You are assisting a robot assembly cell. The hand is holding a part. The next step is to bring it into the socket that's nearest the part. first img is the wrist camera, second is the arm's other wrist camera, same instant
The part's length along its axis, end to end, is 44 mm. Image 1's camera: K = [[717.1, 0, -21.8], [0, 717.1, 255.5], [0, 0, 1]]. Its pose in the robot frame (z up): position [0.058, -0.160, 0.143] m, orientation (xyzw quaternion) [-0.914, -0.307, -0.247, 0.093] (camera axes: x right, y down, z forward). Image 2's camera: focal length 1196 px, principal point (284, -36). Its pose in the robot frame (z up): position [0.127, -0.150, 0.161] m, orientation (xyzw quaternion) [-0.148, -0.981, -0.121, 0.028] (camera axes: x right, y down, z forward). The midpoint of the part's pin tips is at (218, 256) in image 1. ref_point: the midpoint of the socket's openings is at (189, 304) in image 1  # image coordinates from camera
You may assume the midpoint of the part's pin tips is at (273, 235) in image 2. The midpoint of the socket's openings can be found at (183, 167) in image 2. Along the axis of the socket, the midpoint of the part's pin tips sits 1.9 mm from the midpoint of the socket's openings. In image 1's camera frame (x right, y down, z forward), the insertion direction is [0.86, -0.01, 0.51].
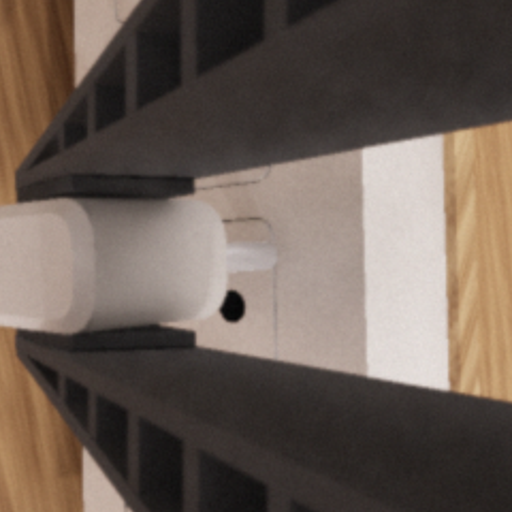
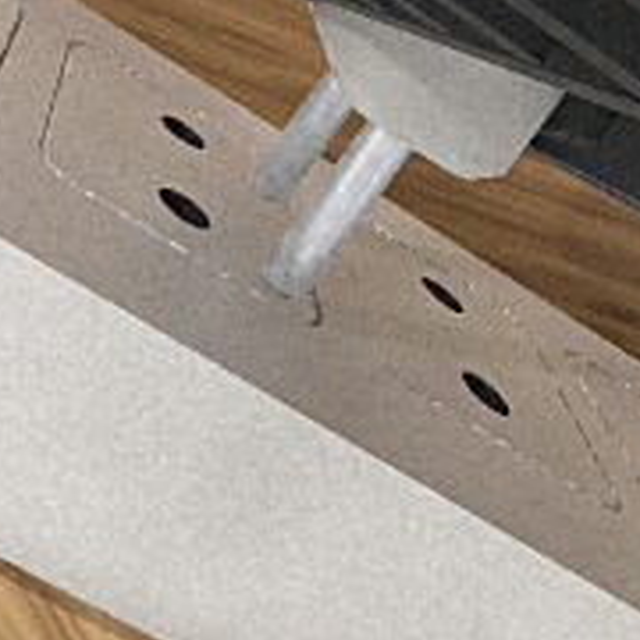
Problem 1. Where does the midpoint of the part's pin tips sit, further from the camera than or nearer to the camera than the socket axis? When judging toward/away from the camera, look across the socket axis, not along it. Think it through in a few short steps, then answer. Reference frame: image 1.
Image 1: tip at (218, 256), socket at (189, 304)
Image 2: tip at (273, 235), socket at (183, 167)
Let g be the gap along the axis, d the offset away from image 1's camera, and s the offset downward in image 1
s ≈ -8.2 mm
In image 1 it looks -5.5 mm out along the axis: 0.68 g + 0.73 d + 0.03 s = -5.5
In image 2 it looks -0.2 mm out along the axis: 0.95 g + 0.3 d - 0.09 s = -0.2
Solving: g = 1.8 mm, d = -8.9 mm
Answer: nearer

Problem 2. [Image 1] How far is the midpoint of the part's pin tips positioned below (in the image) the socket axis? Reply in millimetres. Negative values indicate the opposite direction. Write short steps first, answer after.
Tip at (218, 256), socket at (189, 304)
Gap along the axis ≈ 1.9 mm
Pushed straight in, it lands at (226, 255)
Its miss has a component of 46.8 px toward the top of the picture
Scale that way ≈ 5.72 px/mm
Offset = 46.8 / 5.72 = 8.2 mm
Answer: -8.2

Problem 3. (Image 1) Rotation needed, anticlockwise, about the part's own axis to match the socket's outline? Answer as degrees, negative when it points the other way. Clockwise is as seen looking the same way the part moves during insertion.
+1

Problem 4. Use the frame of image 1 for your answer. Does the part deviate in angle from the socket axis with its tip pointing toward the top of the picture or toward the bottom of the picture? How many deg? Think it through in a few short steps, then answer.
Tip at (218, 256)
30 mm back along its center line: (79, 262)
If it were straight, that would be at (78, 257)
The difference has a component of 4.9 px toward the bottom of the picture
At about 6.79 px/mm, that's 4.9 / 6.79 = 0.7 mm
Its tail end leans asin(0.7 / 30) = 1° that way, so its tip points toward the top of the picture
Answer: up, 1°

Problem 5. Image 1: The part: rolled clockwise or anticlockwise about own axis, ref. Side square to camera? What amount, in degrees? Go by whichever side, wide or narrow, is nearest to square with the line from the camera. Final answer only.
clockwise, 2°
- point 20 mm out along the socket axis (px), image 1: (103, 309)
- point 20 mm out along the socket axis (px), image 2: (302, 3)
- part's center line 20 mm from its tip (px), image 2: (397, 61)
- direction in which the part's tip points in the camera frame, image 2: [-0.56, 0.81, 0.15]
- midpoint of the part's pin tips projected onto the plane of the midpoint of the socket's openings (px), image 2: (261, 251)

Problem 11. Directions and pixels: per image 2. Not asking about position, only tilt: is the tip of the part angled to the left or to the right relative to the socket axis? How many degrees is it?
right, 1°

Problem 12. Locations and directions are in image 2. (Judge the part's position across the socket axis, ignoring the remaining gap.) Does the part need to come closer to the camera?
No.

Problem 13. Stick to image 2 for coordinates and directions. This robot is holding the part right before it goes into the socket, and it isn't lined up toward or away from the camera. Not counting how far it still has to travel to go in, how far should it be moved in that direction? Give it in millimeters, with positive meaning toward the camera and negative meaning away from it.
-5.9 mm
